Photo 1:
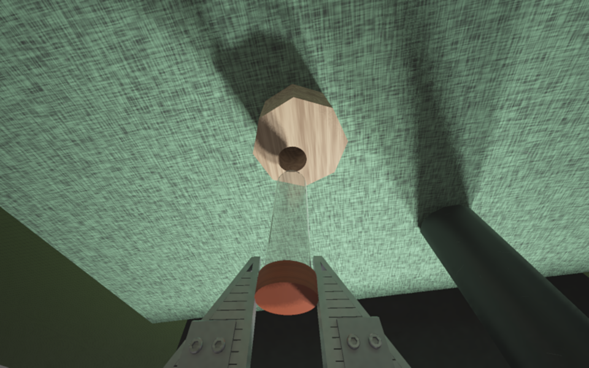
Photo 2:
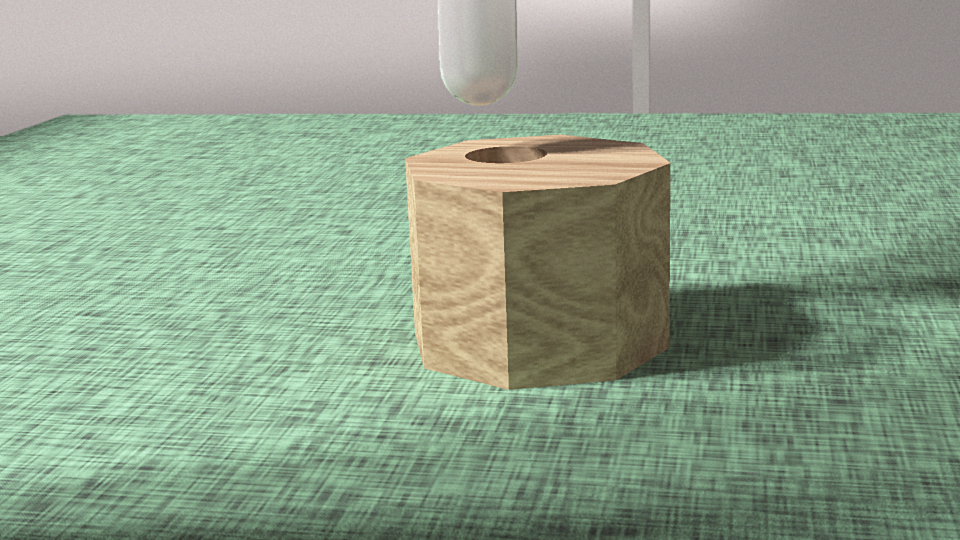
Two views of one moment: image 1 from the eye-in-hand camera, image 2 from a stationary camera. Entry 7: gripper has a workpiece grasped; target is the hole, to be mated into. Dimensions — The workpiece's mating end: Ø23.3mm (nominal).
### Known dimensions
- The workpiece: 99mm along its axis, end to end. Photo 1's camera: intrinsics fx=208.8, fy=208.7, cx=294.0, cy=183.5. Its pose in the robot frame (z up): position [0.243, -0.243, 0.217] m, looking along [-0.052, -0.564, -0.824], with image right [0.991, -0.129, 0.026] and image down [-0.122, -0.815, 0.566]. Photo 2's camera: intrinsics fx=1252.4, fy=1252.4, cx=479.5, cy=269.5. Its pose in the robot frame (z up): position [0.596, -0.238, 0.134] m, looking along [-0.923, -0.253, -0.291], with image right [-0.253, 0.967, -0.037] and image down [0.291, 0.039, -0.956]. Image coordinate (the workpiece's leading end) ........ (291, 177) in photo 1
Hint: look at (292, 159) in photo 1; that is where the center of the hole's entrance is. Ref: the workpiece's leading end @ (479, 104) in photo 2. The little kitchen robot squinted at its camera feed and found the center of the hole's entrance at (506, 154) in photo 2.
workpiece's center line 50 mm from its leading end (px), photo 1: (289, 220)
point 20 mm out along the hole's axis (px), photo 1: (292, 171)
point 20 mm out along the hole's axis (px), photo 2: (503, 88)
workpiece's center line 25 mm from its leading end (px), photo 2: (477, 20)
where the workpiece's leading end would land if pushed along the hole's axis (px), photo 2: (481, 152)
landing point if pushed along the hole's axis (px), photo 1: (291, 168)

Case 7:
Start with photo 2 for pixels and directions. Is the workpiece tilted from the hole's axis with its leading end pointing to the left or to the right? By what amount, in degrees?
left, 0.7 deg

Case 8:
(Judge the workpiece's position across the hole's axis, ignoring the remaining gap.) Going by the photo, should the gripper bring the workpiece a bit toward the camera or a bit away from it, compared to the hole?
A bit toward the camera, 3.7 mm.

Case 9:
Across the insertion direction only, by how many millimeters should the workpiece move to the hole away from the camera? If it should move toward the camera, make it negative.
-3.7 mm

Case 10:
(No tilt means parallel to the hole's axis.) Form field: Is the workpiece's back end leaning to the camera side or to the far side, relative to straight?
The back end leans 2.2° to the far side.

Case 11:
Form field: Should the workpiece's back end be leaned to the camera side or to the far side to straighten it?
The back end should be leaned 2.2° to the camera side.

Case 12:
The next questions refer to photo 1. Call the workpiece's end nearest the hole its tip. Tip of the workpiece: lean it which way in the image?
Left

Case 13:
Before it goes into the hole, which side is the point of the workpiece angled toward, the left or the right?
It's angled toward the right.
